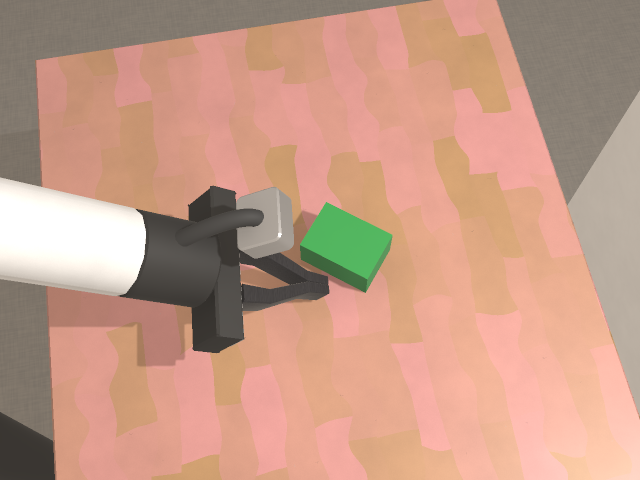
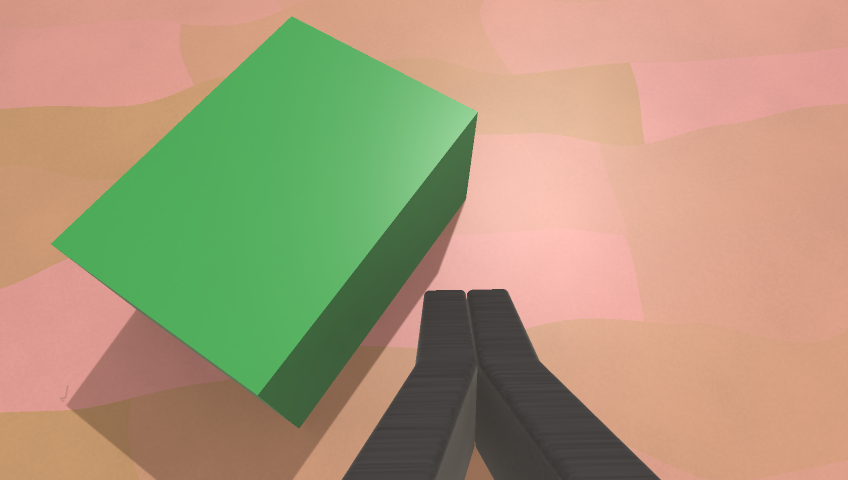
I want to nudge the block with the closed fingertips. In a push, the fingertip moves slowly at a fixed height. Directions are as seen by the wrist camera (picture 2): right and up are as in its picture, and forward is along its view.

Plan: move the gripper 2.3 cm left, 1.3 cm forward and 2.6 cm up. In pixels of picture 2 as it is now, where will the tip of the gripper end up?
[364, 213]

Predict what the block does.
It slides, and turns counterclockwise by about 20° (seen from above).
